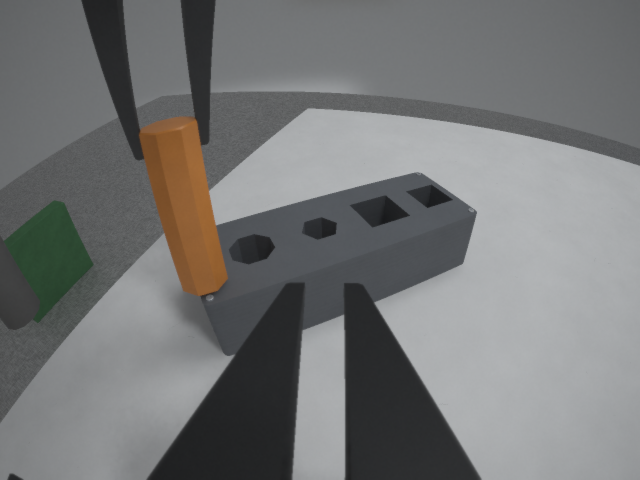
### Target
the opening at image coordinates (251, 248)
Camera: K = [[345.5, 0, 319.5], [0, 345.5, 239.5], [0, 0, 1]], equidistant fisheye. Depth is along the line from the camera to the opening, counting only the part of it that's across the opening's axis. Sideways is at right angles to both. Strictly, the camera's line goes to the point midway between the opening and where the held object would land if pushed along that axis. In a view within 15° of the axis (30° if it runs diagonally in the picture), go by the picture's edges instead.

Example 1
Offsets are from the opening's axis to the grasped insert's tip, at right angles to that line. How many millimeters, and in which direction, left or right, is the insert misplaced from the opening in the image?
37.4 mm, left

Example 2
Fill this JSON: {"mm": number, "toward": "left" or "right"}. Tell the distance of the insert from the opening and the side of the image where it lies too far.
{"mm": 37.4, "toward": "left"}

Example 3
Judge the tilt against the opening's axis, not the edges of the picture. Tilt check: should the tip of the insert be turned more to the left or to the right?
right

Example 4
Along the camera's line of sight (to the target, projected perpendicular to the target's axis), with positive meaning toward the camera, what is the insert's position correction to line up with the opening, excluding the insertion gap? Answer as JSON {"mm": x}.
{"mm": -23.3}

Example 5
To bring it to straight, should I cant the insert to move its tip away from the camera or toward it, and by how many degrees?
Tip away from the camera, 3°

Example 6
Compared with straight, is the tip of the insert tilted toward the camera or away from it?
The tip is tilted 3° toward the camera.

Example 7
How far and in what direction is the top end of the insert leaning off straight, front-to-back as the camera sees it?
3° away from the camera
